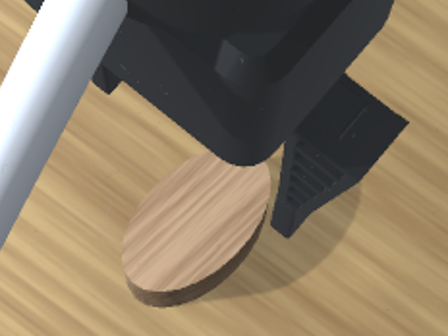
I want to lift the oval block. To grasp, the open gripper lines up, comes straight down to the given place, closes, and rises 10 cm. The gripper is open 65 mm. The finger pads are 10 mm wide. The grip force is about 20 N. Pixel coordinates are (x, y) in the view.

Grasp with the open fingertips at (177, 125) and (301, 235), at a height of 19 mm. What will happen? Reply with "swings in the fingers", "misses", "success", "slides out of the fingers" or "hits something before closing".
success
